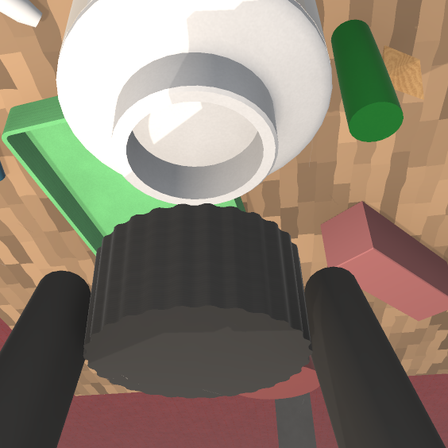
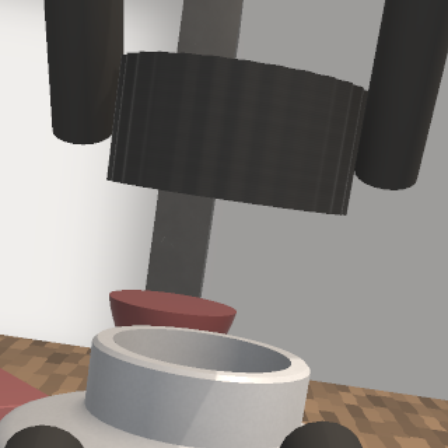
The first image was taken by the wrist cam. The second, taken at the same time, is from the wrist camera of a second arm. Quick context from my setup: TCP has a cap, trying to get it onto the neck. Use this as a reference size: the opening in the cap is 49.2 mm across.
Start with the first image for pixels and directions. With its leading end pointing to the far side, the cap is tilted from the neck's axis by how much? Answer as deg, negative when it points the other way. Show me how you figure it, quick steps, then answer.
Leading end at [198, 267]
20 mm back along its center line: [198, 337]
If it were straight, that would be at [198, 337]
The difference has a component of 0.0 px to the far side
At about 1.81 px/mm, that's 0.0 / 1.81 = 0.0 mm
Its rear end leans asin(0.0 / 20) = 0° that way
Final answer: 0

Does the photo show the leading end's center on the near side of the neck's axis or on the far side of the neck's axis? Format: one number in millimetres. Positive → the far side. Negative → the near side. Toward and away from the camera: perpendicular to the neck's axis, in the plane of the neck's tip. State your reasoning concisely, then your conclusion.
The first image: leading end at [198, 267], neck at [195, 155]
The second image: leading end at [226, 197], neck at [202, 349]
Let g be the gap along the axis, d the offset away from the first image's camera, and s the offset to the right in the first image
s ≈ 0.8 mm
In the first image it looks 29.0 mm out along the axis: 0.71 g + 0.7 d = 29.0
In the second image it looks 33.7 mm out along the axis: 0.98 g + 0.19 d + 0.03 s = 33.7
Solving: g = 32.8 mm, d = 8.2 mm
Final answer: +8.2
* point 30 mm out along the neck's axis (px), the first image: [194, 240]
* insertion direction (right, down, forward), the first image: [-0.01, -0.80, 0.60]
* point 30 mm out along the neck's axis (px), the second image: [222, 211]
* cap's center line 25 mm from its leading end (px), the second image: [244, 79]
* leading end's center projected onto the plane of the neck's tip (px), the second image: [204, 342]
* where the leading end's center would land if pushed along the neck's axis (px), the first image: [197, 174]
